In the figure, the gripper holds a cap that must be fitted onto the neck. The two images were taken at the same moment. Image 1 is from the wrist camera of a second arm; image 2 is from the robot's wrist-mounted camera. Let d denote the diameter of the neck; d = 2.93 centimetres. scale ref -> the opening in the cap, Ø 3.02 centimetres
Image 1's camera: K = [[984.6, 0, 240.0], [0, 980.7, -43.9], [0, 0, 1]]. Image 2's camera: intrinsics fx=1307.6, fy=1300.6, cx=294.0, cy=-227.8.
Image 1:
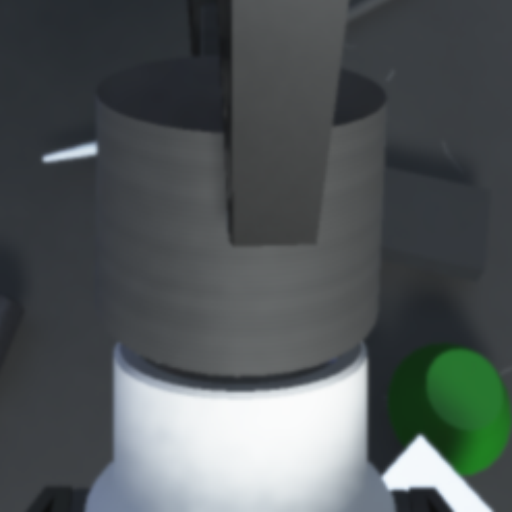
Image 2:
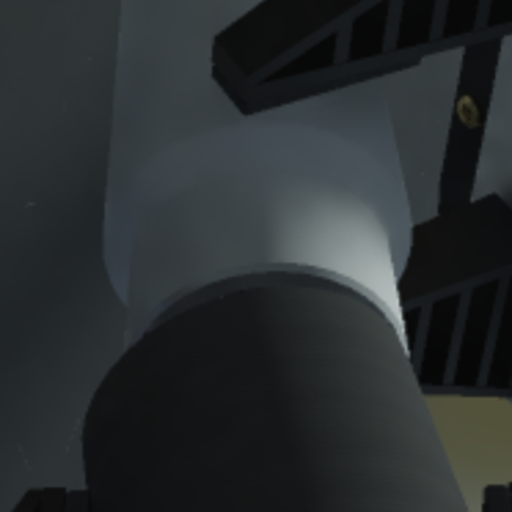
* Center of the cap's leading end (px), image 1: [237, 299]
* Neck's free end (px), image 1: [240, 342]
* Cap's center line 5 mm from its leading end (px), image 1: [237, 260]
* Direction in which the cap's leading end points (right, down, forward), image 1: [-0.02, 0.99, 0.13]
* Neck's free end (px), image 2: [267, 374]
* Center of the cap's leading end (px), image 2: [249, 412]
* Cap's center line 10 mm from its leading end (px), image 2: [272, 501]
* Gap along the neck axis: 0.0043 m
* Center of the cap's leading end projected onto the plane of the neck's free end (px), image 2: [248, 376]
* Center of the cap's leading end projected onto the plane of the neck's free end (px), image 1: [237, 336]
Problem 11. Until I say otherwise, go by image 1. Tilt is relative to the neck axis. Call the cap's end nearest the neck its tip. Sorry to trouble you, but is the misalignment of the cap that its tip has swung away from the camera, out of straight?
Yes
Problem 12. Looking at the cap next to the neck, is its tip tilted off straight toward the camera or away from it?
Its tip is tilted off away from the camera.
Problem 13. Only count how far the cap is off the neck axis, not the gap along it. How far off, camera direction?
2.0 mm too far from the camera.
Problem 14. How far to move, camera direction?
2.0 mm toward the camera.
